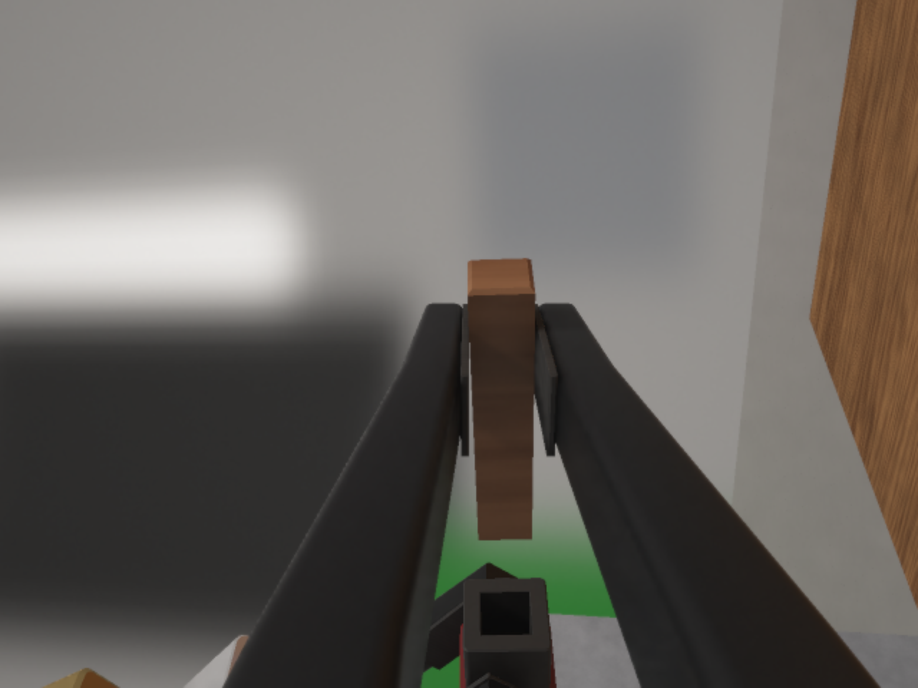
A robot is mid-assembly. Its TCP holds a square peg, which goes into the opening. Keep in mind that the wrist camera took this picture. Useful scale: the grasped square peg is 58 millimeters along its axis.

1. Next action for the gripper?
It's lined up and straight, so guide it straight in.
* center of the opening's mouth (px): (505, 612)
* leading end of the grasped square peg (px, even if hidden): (504, 521)
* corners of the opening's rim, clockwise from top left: (480, 592), (529, 591), (532, 633), (481, 634)
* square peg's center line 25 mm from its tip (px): (502, 428)
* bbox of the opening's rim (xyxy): [480, 591, 532, 634]
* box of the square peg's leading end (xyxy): [481, 504, 528, 539]
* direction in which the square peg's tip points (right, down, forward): [0.04, 0.81, 0.58]
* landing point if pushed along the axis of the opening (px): (505, 612)
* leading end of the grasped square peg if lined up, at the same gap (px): (504, 522)
